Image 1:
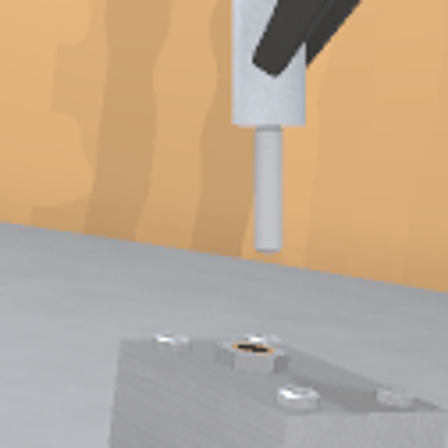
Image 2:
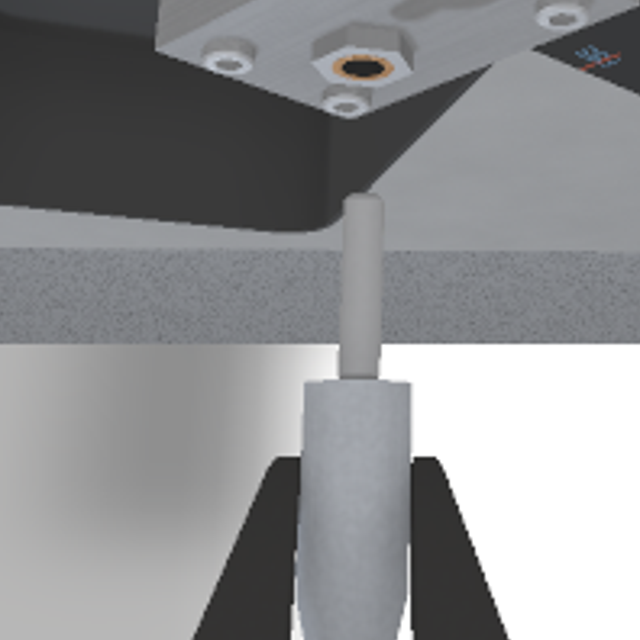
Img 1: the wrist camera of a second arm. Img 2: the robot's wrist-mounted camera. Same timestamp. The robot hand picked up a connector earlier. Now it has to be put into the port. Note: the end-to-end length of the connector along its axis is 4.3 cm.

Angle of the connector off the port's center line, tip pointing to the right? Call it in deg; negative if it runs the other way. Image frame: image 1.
7
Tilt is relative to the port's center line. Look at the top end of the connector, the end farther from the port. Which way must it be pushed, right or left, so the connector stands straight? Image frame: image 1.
Right
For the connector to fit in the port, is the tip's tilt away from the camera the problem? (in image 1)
No
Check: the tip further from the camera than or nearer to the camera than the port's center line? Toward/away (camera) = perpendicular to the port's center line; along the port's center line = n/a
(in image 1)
Nearer
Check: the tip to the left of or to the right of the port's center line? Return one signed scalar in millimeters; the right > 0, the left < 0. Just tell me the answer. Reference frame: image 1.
0.4
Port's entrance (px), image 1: (252, 348)
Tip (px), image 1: (268, 252)
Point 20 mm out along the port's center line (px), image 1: (271, 210)
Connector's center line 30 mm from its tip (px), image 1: (269, 39)
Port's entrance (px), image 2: (363, 67)
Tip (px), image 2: (364, 195)
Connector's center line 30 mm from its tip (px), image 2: (354, 518)
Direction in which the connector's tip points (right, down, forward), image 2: [0.00, -0.95, 0.33]
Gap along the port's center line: 14.1 mm
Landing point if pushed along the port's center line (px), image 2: (368, 65)
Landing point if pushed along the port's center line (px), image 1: (255, 349)
